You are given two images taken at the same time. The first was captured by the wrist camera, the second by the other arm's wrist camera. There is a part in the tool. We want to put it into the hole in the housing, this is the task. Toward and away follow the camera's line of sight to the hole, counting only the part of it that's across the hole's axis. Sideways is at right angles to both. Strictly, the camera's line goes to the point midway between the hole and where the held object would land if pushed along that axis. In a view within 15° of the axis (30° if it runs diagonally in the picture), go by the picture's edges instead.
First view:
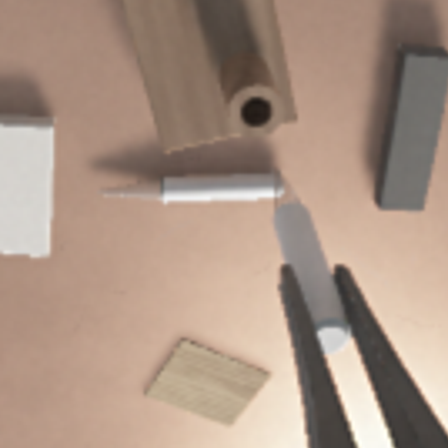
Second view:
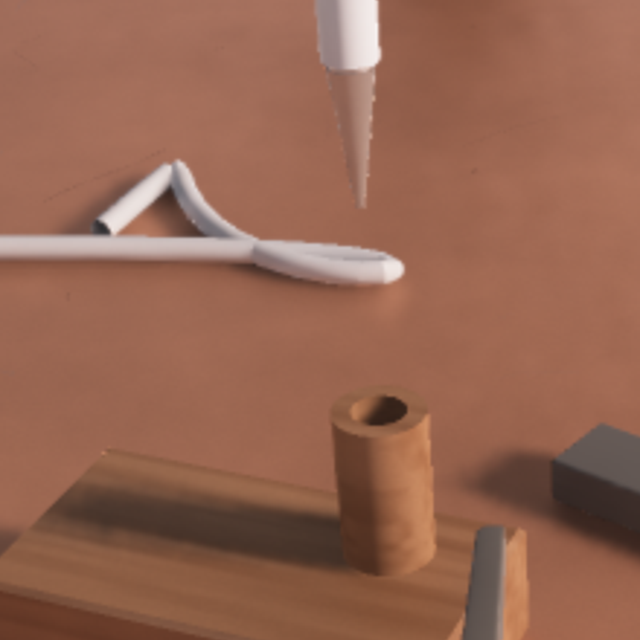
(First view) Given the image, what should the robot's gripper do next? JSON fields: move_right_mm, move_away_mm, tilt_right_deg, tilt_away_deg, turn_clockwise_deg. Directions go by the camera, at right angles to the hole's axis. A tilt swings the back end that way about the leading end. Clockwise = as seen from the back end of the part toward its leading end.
{"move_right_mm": -0.1, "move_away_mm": 0.6, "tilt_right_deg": 0, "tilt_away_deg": 0, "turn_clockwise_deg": 0}
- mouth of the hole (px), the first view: [256, 112]
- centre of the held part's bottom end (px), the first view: [275, 169]
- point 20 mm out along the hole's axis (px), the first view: [268, 147]
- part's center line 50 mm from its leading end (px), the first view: [320, 310]
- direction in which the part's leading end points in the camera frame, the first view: [0.00, -0.55, 0.83]
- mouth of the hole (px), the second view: [379, 410]
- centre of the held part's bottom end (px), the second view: [360, 206]
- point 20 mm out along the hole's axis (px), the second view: [369, 286]
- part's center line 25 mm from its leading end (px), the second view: [347, 24]
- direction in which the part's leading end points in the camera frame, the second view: [0.00, 0.82, 0.58]
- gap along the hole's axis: 32 mm
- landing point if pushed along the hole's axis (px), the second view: [375, 409]
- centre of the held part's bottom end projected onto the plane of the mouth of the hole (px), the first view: [256, 109]
